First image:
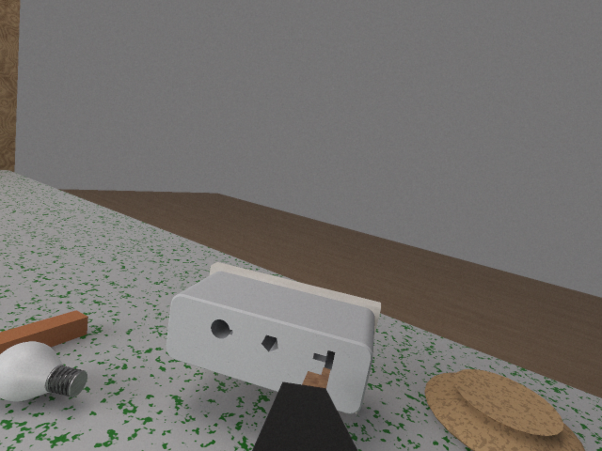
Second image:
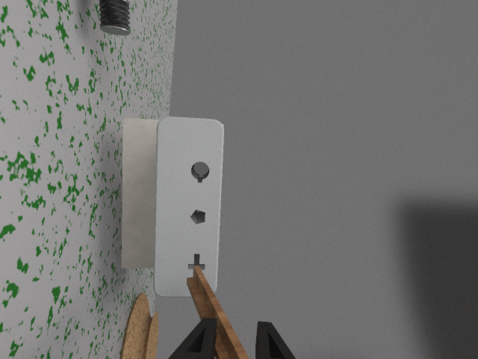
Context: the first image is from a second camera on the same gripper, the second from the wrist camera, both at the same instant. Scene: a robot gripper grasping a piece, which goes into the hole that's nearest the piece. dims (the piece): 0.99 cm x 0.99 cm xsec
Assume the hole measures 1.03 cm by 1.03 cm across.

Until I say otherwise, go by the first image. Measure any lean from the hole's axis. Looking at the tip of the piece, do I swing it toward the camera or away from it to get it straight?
Toward
